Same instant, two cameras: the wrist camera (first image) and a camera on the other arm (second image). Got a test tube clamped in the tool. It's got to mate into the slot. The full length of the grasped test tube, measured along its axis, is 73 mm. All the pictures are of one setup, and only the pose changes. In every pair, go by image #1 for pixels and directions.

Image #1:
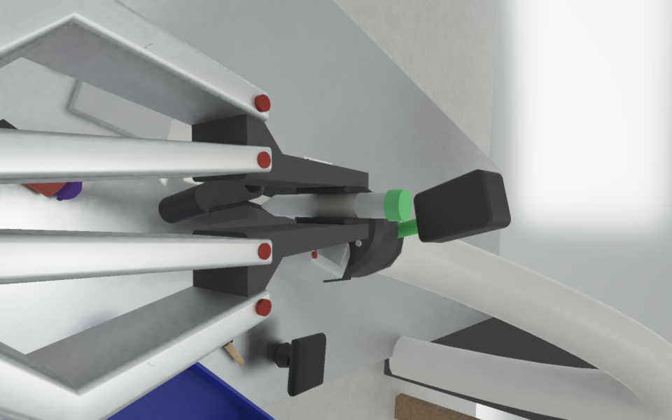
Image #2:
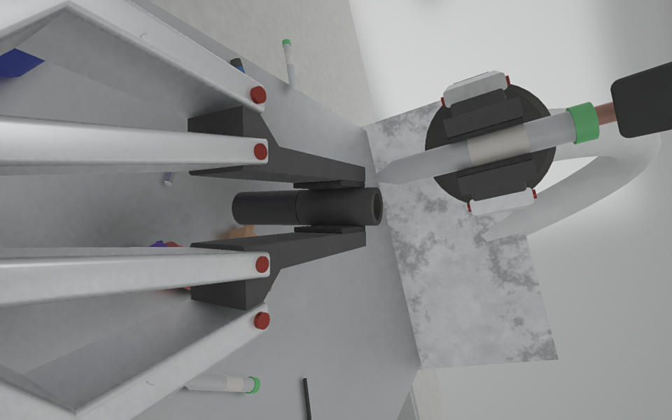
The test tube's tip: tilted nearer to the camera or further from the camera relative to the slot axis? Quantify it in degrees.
further, 4°

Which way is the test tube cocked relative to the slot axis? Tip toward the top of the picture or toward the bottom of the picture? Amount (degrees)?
up, 11°

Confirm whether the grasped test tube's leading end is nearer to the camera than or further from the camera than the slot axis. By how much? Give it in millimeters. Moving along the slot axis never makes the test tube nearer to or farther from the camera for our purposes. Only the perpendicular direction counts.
further, 1 mm
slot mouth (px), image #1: (253, 181)
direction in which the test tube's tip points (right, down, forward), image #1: [-0.83, 0.00, 0.57]

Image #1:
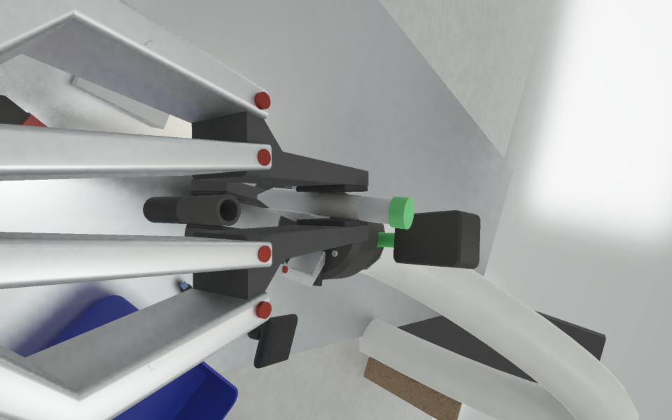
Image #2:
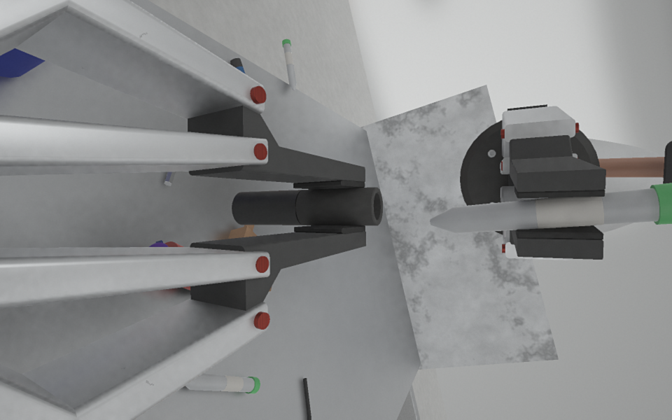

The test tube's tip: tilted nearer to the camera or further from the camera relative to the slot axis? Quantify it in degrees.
nearer, 5°

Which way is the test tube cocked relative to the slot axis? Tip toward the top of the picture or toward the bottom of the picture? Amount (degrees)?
up, 6°

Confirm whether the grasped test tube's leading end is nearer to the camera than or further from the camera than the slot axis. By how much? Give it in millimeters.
0 mm
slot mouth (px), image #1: (229, 210)
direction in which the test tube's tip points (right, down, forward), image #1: [-0.87, -0.10, 0.49]

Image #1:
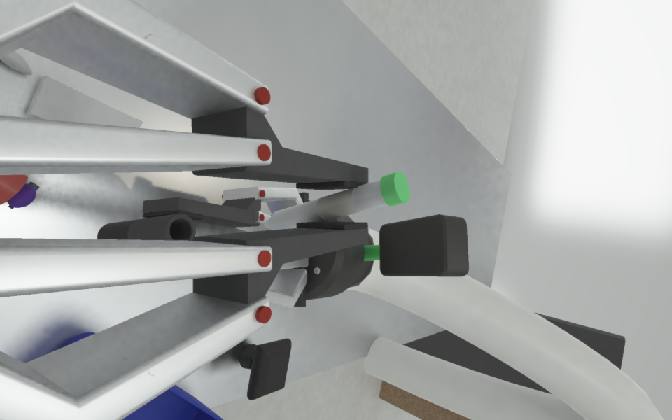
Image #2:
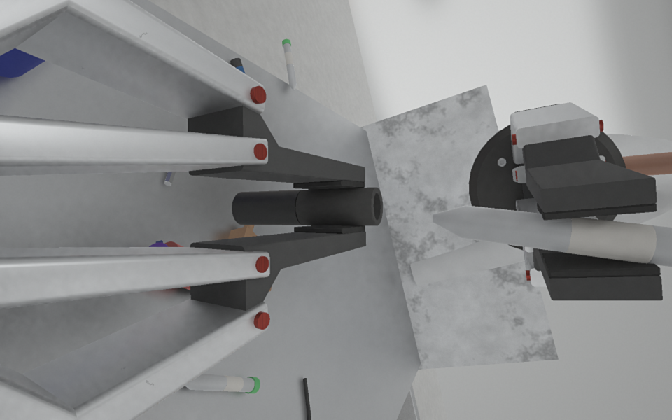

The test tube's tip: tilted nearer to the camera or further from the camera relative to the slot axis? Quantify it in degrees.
further, 1°

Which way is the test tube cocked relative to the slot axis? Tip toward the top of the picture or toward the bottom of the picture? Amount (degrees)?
down, 8°

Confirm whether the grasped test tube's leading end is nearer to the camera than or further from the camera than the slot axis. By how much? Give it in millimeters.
further, 28 mm
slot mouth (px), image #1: (181, 230)
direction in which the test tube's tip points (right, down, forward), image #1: [-0.79, 0.22, 0.57]

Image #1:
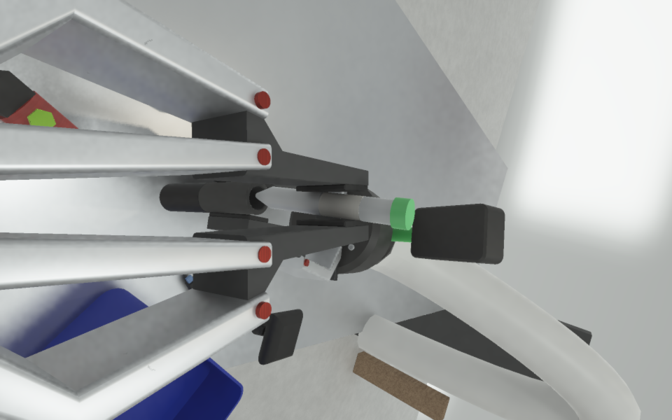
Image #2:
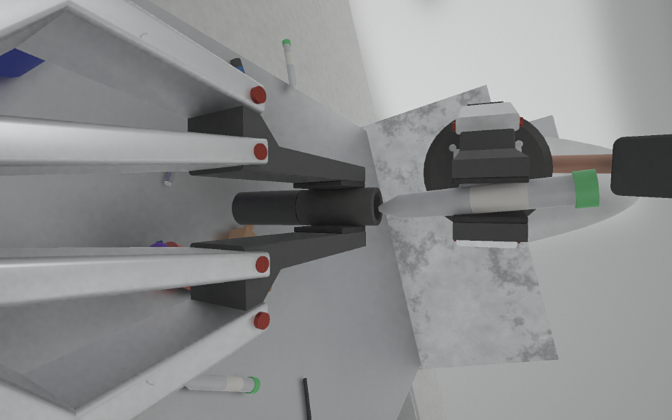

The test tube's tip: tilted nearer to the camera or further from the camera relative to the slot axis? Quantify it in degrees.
nearer, 5°

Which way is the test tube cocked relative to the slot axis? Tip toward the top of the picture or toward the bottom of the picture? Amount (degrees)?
up, 5°

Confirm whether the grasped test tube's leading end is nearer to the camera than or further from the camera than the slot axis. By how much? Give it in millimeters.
nearer, 1 mm
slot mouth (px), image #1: (258, 198)
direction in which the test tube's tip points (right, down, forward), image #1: [-0.88, -0.12, 0.46]

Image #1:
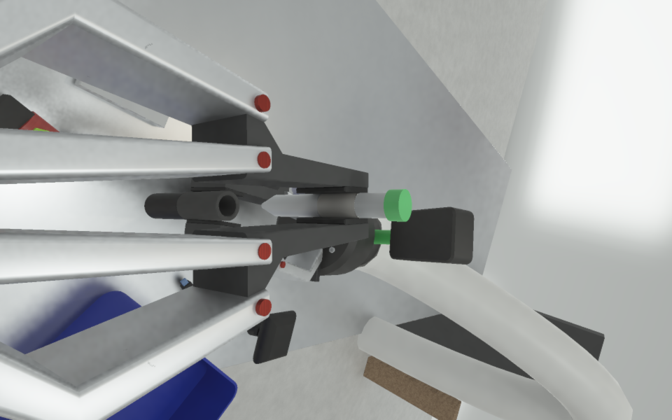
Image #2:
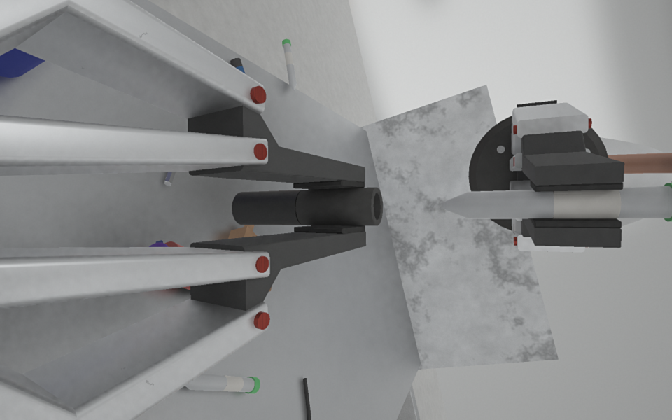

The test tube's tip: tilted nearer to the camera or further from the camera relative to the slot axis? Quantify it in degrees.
0°

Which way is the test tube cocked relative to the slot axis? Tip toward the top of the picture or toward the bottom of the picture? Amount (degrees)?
0°

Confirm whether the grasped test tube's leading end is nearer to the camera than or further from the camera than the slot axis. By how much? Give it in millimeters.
0 mm
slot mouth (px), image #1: (228, 205)
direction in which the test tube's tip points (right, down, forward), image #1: [-0.83, 0.00, 0.57]
